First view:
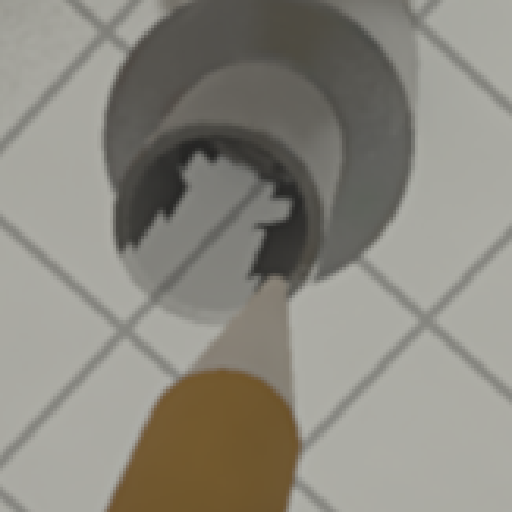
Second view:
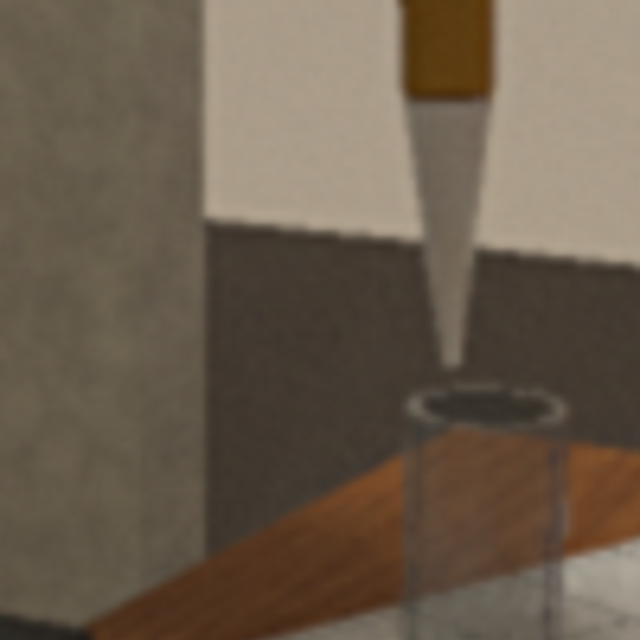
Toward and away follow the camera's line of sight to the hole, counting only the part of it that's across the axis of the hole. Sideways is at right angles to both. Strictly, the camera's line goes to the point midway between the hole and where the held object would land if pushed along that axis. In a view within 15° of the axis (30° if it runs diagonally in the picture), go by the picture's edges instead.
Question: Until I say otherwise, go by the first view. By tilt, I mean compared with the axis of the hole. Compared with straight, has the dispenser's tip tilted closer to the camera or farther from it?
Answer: Closer to the camera.
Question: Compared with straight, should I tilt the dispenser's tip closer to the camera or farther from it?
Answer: Farther from the camera.
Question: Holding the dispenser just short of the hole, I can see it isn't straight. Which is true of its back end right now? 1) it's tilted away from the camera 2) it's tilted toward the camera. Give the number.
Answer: 1
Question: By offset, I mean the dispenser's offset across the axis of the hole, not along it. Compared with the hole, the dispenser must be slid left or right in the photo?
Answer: Left
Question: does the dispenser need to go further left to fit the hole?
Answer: yes
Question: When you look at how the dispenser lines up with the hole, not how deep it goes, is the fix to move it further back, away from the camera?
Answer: No
